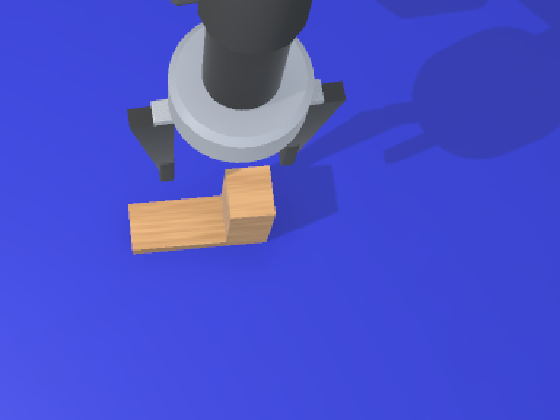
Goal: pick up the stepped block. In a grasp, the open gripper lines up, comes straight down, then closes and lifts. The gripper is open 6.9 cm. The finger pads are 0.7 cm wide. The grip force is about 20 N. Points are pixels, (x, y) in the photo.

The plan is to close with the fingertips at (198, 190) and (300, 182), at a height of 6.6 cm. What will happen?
The fingers miss it, and close on air.
